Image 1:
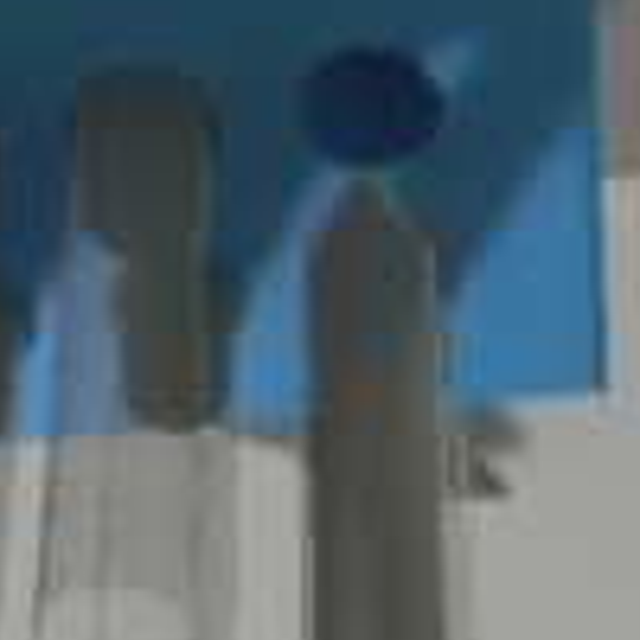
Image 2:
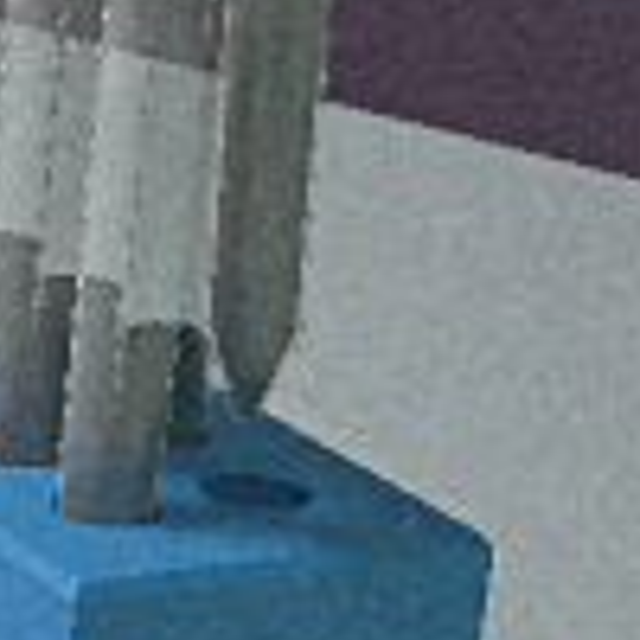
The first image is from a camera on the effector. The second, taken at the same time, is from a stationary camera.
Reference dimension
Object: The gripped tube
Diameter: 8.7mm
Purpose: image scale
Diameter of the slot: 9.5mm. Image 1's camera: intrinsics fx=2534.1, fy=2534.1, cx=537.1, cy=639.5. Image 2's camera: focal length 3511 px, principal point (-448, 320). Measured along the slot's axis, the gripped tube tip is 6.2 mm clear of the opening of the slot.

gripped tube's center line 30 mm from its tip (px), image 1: (375, 512)
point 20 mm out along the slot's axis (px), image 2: (279, 270)
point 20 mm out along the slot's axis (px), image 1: (378, 301)
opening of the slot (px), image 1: (369, 110)
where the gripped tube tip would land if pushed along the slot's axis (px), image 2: (237, 487)
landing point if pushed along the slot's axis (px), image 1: (360, 127)
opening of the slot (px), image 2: (254, 488)
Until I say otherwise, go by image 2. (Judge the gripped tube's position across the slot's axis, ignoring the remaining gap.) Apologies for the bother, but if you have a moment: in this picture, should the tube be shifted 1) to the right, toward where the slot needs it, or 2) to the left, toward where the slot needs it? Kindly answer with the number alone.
1
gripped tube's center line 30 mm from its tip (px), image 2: (271, 86)
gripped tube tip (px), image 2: (244, 420)
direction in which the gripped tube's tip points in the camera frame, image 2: [-0.01, 0.95, 0.32]
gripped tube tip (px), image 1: (362, 183)
